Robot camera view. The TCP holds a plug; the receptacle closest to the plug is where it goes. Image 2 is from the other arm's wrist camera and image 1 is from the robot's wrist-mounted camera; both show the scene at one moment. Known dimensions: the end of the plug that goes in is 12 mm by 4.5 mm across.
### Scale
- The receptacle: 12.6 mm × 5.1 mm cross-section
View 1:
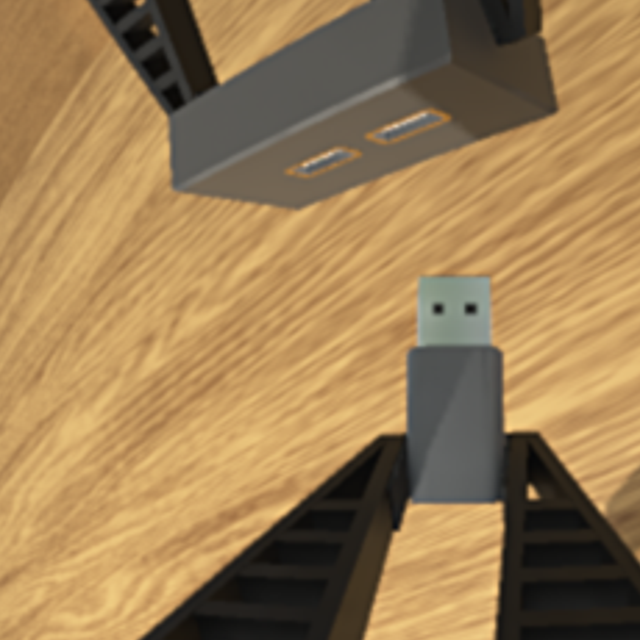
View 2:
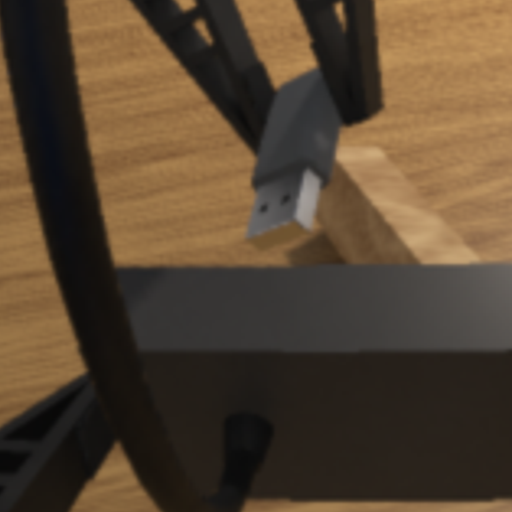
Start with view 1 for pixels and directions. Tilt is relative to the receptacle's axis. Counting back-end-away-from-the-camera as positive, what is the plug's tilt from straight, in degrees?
-6 degrees

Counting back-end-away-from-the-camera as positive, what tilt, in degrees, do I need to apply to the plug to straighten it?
6 degrees

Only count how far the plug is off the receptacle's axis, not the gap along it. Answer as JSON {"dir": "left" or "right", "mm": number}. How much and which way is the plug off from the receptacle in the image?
{"dir": "right", "mm": 4}

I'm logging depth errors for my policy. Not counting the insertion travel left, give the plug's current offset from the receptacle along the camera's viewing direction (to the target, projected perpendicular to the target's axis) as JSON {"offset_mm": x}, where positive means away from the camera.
{"offset_mm": 2}

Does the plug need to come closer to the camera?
Yes.

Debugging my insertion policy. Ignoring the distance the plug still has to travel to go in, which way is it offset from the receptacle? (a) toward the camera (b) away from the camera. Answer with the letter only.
b

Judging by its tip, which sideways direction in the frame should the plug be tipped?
Left

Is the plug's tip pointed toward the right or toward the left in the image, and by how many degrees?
Toward the right, 9°

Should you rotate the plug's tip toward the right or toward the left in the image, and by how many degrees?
Toward the left, 9°
